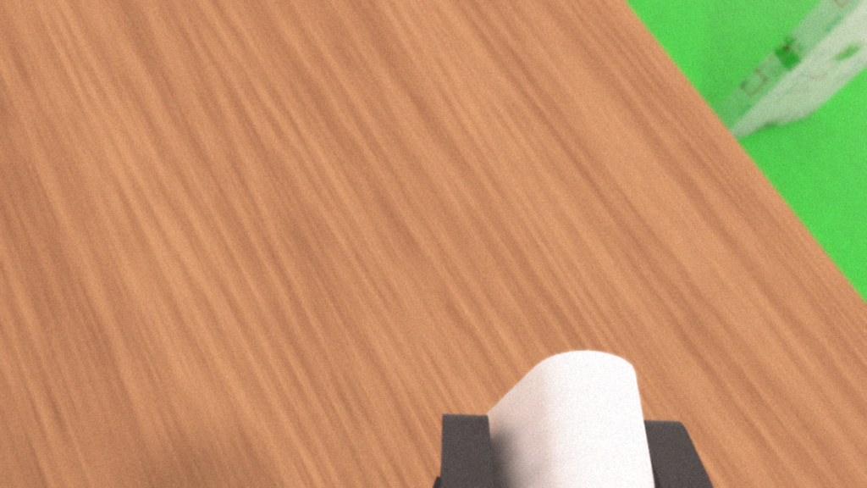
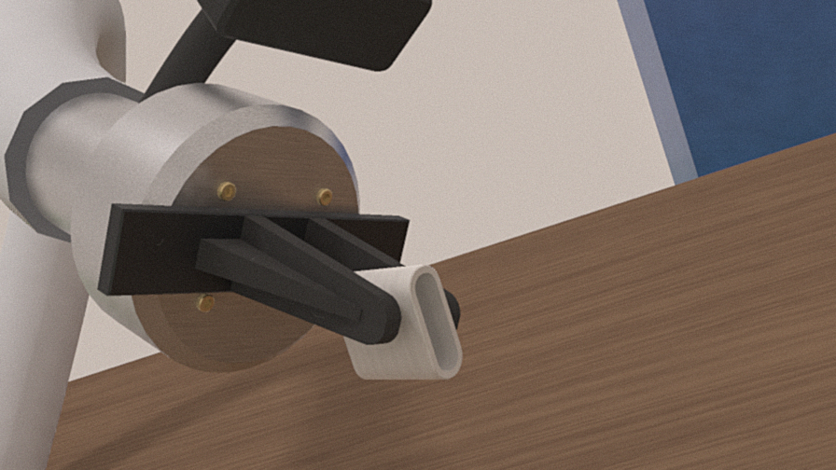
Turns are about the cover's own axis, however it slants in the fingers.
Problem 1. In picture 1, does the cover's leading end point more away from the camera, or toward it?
away
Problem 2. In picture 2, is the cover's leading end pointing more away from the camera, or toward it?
toward
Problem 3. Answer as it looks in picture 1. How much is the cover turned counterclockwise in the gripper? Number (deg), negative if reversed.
-21
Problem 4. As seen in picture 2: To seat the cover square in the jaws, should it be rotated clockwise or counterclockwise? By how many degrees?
clockwise, 21 deg
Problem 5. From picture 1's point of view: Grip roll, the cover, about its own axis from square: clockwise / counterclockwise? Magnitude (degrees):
clockwise, 21 deg
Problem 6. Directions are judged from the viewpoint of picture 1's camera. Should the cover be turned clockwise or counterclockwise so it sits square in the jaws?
counterclockwise
